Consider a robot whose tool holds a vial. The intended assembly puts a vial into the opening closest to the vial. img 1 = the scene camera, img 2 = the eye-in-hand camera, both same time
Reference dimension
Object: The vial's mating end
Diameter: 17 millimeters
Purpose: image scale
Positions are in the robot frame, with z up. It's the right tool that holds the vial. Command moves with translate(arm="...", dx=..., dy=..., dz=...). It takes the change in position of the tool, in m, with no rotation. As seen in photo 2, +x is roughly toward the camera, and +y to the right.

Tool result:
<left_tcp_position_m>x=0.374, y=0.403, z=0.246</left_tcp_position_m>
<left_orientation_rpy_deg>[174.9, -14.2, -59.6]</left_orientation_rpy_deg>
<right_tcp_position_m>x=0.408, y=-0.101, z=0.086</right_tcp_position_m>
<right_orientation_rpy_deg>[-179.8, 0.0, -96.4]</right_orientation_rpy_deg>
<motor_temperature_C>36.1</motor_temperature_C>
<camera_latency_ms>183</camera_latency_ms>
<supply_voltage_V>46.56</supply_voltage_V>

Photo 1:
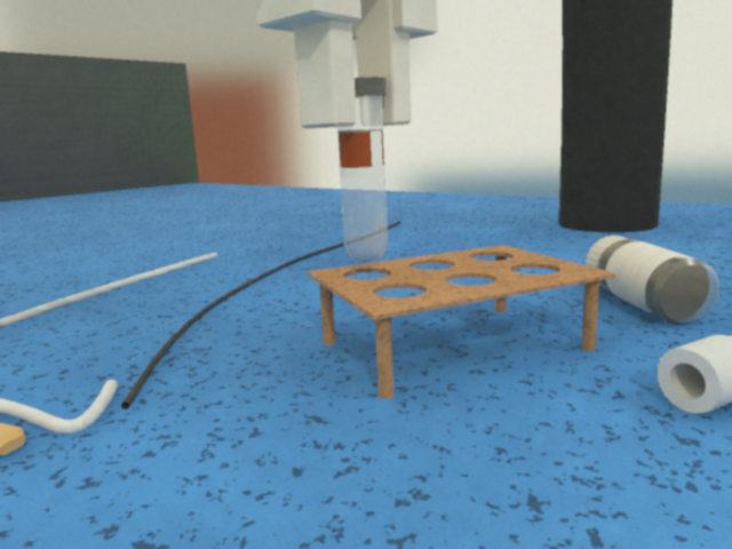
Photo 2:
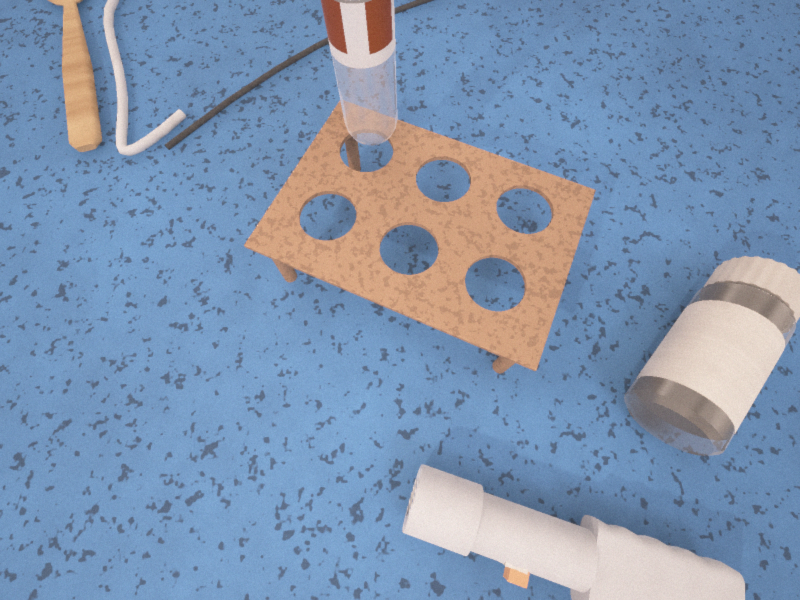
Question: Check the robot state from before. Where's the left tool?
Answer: x=0.374, y=0.403, z=0.246
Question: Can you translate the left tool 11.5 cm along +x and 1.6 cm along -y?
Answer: translate(arm="left", dx=0.115, dy=-0.016, dz=0.000)
